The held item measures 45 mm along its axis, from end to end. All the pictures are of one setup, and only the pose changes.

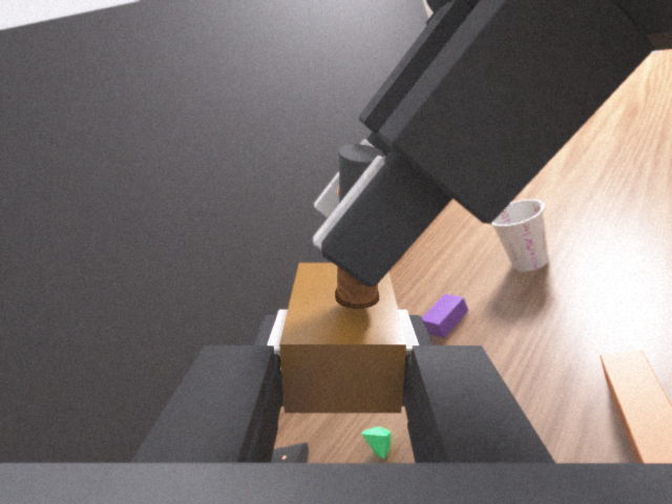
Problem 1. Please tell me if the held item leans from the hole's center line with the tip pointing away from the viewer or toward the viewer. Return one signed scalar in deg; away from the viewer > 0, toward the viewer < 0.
1
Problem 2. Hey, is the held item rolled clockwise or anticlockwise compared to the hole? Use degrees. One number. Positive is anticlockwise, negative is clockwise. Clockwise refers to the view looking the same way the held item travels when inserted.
3
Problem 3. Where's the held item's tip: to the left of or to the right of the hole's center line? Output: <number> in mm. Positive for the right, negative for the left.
-0.1
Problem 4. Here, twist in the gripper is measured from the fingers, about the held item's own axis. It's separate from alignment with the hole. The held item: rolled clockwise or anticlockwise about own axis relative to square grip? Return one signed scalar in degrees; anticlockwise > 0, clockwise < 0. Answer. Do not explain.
0
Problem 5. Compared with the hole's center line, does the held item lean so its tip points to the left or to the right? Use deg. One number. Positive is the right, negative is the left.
-1
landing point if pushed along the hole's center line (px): (356, 304)

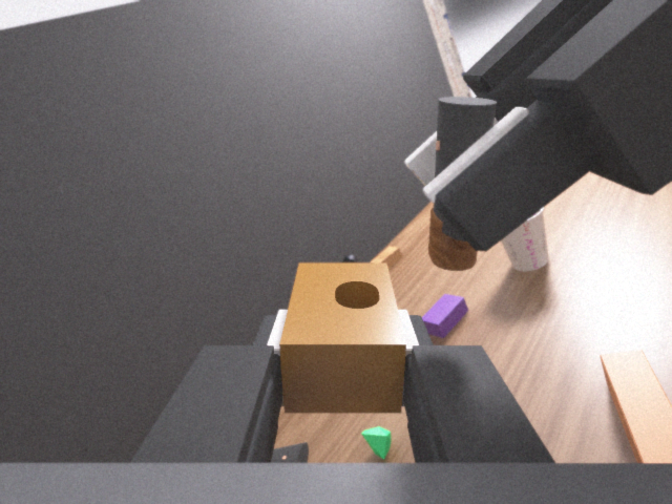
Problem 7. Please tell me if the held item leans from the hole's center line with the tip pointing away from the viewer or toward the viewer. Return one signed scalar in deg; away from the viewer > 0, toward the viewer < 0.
2
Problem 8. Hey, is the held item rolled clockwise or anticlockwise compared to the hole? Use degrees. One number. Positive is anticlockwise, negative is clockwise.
0
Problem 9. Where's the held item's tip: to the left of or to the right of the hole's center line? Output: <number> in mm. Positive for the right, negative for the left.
29.5
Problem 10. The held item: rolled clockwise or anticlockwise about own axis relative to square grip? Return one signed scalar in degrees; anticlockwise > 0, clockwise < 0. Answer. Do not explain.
0
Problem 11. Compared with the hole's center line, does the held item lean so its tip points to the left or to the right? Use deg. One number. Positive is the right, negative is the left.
1
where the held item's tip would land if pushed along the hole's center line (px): (444, 313)
